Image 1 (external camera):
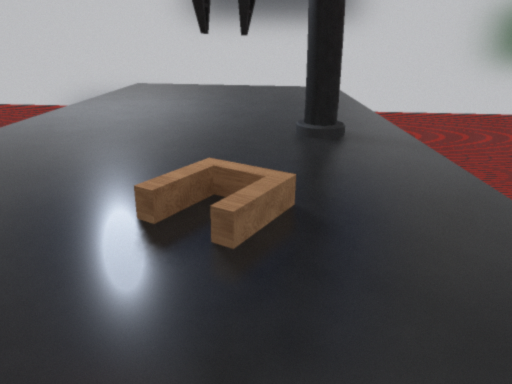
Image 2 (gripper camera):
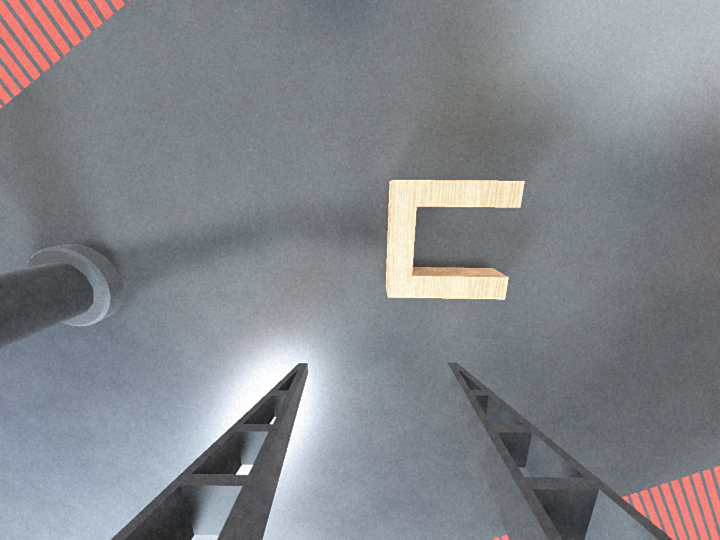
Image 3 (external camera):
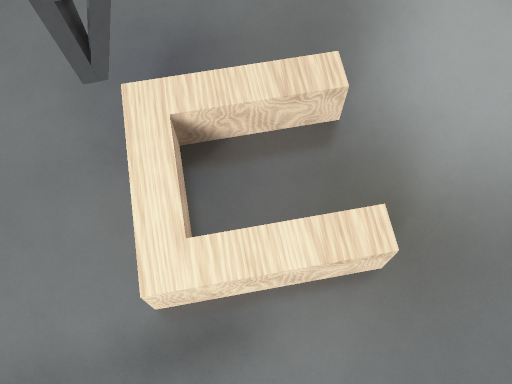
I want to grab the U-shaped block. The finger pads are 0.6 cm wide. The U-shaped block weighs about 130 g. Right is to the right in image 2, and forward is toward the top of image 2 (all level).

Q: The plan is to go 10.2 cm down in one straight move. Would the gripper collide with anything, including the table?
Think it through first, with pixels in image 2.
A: Path of the gripper's tip: (376, 367) to (373, 294)
Height above the table: 16.4 cm to 6.2 cm
Nothing is in the way.
Answer: No.
